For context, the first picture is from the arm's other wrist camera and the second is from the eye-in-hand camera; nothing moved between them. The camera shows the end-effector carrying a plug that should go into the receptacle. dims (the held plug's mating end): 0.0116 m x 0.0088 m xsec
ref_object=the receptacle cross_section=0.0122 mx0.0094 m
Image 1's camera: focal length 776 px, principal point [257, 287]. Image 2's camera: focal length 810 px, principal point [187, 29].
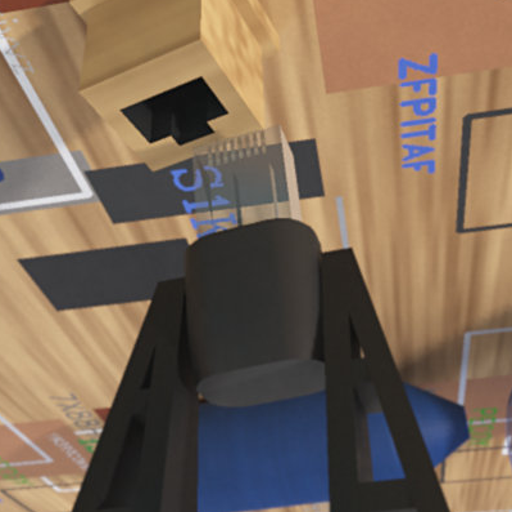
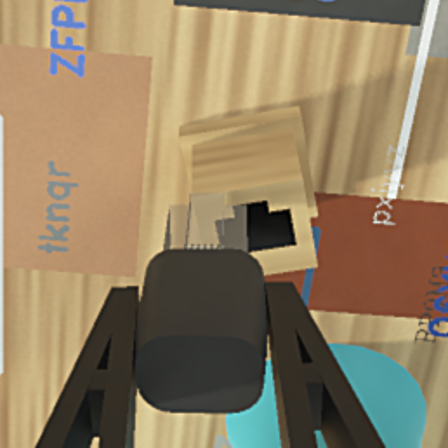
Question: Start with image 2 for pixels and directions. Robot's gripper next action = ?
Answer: Swing the plug's back end 2 degrees right and 5 degrees to the far side, pivoting on its tip. Twist it 9 degrees counterclockwise, as seen from its back end. Shift the plug 7.3 mm right and 5.5 mm to the far side. Then slide it straight in.
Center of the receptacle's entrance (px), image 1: [174, 111]
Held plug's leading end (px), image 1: [243, 150]
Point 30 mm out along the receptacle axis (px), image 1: [165, 313]
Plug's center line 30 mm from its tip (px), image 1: [264, 365]
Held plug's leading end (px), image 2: [208, 223]
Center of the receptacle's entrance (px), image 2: [255, 232]
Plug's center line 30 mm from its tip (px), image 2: [200, 361]
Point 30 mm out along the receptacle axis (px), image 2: [272, 380]
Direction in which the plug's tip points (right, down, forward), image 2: [0.06, -0.31, 0.95]
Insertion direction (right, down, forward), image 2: [0.01, -0.38, 0.92]
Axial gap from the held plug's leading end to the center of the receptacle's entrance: 4.4 mm
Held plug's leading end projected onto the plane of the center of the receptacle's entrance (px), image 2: [207, 206]
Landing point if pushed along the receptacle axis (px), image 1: [242, 125]
